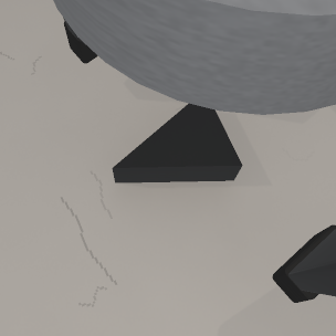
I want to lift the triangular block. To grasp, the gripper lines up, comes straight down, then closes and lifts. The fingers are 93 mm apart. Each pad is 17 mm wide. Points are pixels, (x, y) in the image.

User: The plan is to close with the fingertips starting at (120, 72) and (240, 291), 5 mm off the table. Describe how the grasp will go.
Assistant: It's held firmly, and lifts cleanly.
